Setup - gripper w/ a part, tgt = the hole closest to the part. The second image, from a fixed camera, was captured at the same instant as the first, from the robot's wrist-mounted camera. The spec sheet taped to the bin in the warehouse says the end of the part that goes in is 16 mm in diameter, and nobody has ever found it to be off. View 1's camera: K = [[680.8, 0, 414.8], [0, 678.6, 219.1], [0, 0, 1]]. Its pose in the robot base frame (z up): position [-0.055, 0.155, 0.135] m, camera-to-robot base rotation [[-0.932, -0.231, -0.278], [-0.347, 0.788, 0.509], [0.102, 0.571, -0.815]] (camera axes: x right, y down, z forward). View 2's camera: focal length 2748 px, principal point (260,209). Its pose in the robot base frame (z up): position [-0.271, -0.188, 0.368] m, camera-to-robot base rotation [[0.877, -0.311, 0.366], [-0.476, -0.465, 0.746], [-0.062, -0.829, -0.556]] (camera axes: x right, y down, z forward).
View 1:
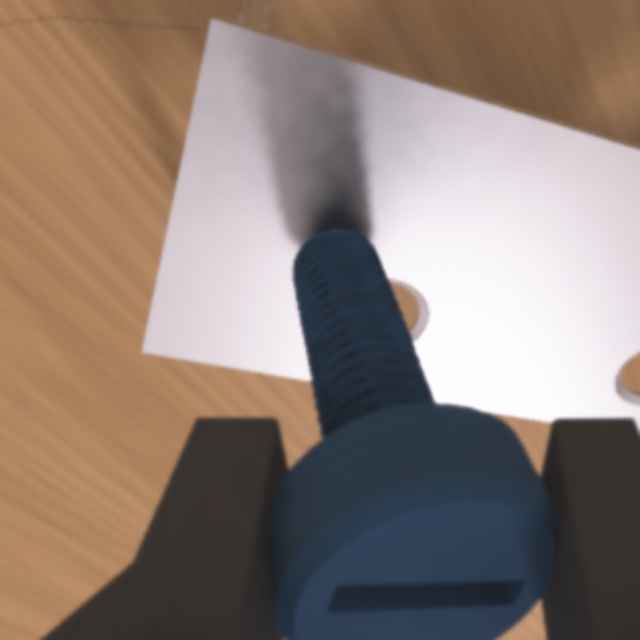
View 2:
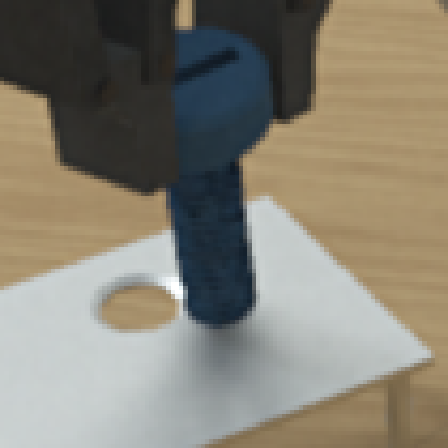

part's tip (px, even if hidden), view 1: (335,265)
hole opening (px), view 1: (377,318)
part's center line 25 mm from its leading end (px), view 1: (361,355)
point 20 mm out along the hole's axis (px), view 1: (383,398)
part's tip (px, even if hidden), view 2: (220,301)
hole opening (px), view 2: (139,302)
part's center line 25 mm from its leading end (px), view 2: (208,215)
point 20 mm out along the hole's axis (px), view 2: (131,223)
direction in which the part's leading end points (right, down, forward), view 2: [0.09, 0.71, 0.69]
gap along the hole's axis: 3.2 mm
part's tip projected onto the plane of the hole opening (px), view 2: (221,314)
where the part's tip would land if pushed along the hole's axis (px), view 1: (335,254)

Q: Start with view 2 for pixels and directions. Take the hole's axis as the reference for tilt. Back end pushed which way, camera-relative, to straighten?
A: Away from the camera.

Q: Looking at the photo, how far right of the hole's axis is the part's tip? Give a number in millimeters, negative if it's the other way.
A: 16.6

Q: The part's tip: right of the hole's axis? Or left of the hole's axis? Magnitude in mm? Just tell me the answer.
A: 16.6 mm right

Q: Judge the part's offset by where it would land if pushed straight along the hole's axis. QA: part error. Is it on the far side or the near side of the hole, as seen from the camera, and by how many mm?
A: Near side, 6.9 mm

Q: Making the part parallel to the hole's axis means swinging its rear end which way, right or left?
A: right

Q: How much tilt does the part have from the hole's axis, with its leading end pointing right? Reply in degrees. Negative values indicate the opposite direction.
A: 2

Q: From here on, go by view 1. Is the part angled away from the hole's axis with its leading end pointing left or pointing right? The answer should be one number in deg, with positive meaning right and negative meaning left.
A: -9

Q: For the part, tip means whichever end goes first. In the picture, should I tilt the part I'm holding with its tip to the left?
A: No

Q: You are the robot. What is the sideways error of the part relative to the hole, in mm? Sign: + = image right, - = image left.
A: -7.2 mm
